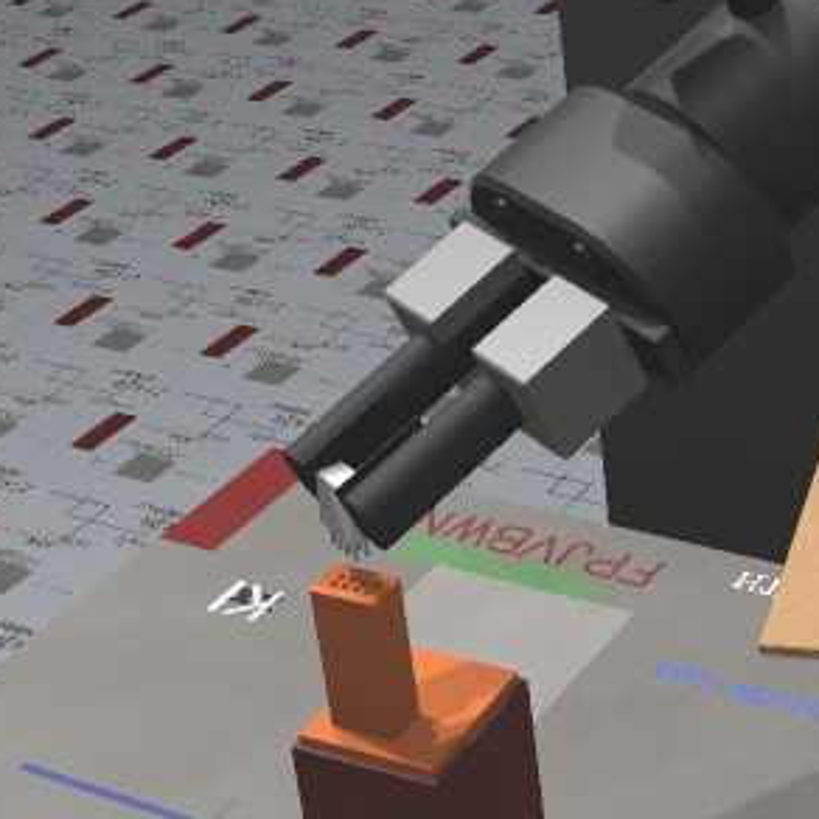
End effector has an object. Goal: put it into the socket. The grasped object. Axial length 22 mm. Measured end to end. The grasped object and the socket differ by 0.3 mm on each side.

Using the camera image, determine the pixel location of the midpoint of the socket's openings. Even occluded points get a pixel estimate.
(354,584)

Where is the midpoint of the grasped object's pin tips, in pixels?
(350,548)

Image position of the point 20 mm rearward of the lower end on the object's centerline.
(345,484)

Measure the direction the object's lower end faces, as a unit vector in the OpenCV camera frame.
[0.01, 0.88, 0.47]

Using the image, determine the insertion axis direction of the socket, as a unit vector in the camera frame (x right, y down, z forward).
[0.08, 0.89, 0.44]

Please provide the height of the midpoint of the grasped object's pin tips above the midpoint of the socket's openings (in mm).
8 mm

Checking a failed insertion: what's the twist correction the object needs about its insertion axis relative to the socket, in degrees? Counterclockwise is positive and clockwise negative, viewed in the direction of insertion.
24°

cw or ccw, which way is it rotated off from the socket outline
cw

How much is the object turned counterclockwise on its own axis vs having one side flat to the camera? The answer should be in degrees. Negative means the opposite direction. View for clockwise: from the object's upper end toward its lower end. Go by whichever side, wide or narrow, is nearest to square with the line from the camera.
30

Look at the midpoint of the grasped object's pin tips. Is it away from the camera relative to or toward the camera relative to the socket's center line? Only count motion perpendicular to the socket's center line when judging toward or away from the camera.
Away

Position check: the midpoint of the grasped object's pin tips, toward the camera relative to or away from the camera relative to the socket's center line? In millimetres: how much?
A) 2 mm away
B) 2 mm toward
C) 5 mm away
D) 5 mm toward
C
